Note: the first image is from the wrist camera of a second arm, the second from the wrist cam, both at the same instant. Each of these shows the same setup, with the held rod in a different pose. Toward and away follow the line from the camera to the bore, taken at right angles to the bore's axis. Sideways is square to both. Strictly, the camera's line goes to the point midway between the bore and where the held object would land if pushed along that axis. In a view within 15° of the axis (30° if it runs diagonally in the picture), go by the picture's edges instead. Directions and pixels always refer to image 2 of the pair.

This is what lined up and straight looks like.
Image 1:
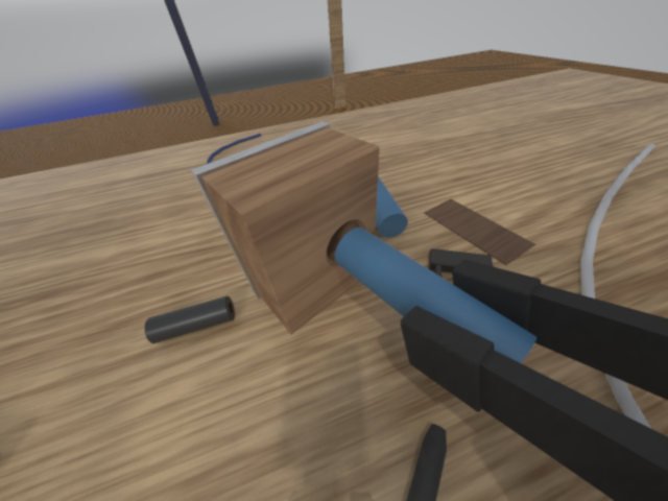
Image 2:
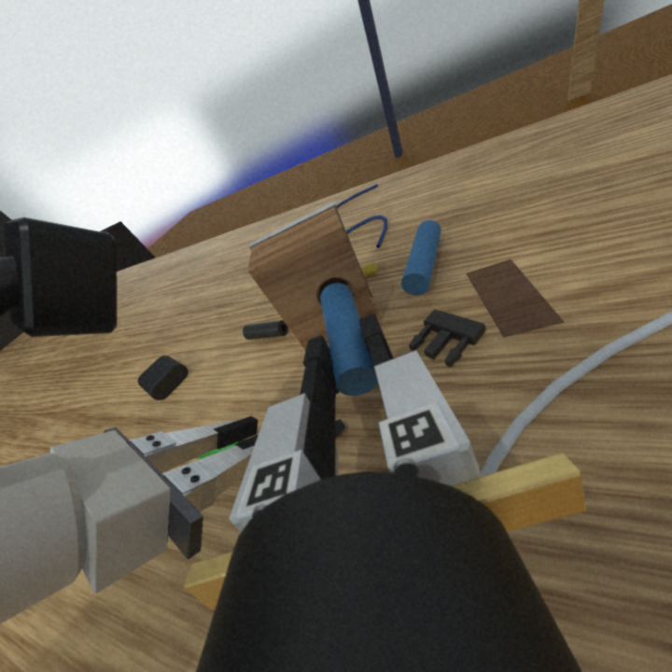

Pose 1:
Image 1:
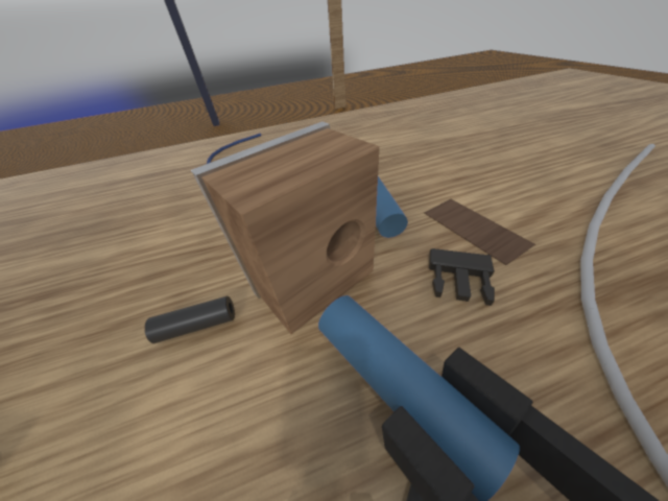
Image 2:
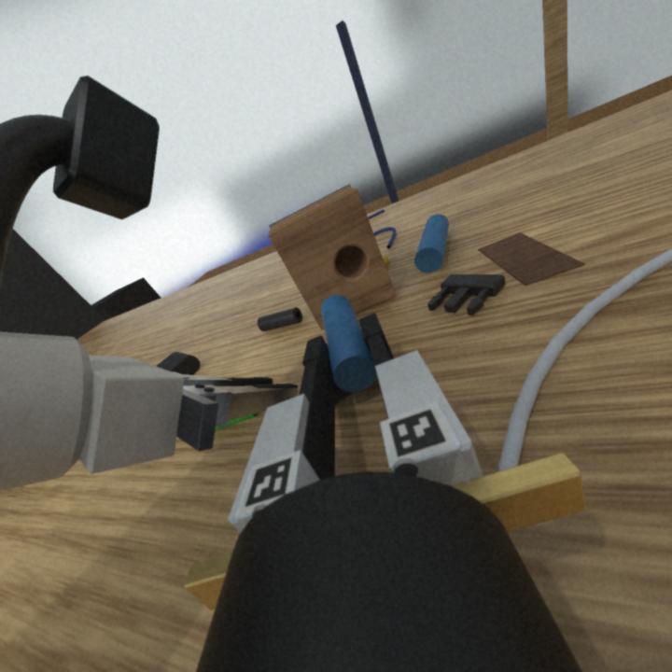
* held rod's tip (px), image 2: (336, 308)
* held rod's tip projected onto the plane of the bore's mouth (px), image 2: (333, 300)

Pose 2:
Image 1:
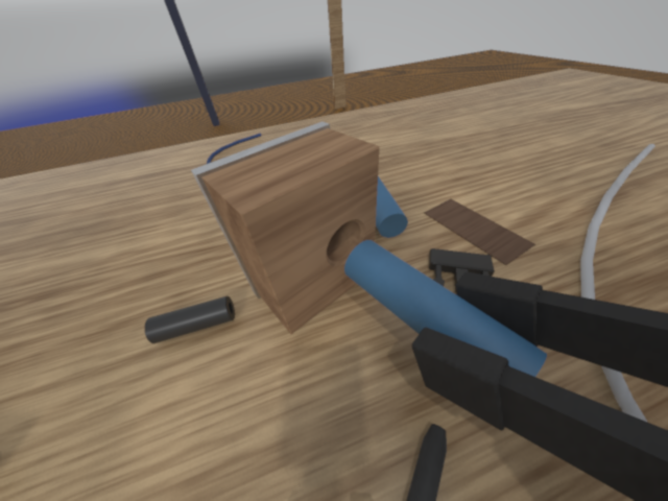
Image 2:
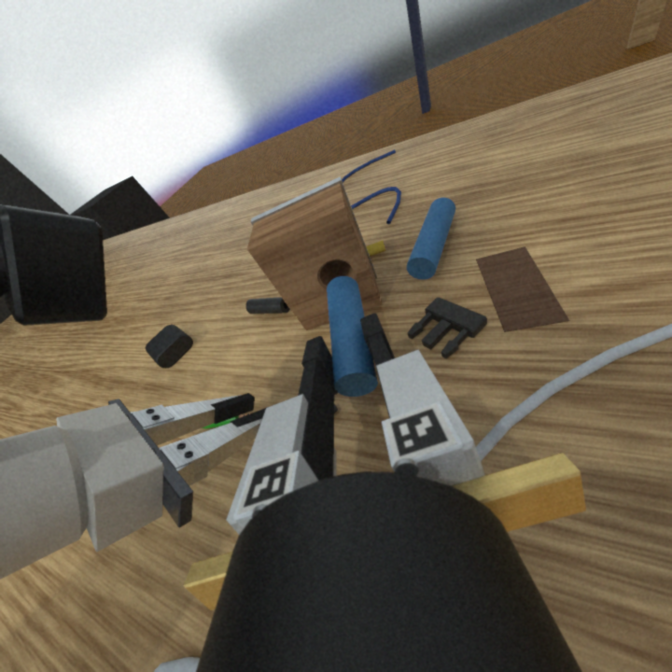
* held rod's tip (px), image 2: (342, 289)
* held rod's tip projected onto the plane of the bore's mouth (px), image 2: (341, 281)
